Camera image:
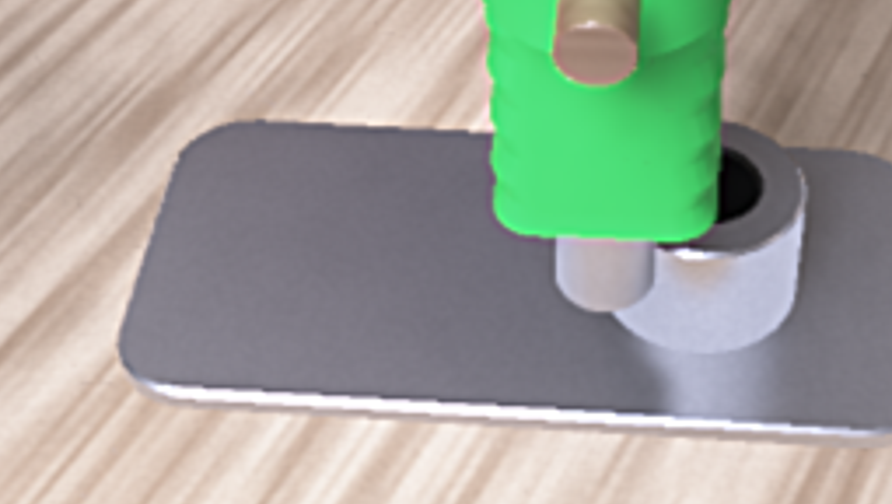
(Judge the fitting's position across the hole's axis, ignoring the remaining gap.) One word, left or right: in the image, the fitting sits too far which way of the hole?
left

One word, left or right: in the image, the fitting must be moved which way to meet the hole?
right

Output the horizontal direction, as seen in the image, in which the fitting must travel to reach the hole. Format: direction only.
right

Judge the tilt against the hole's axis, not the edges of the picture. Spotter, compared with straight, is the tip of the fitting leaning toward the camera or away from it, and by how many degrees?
Away from the camera, 4°

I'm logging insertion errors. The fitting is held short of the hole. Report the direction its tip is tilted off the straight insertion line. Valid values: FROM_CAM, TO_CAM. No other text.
FROM_CAM

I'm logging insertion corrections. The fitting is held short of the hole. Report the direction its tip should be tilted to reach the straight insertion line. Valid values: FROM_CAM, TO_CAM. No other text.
TO_CAM

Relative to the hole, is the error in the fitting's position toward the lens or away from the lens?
Toward the lens
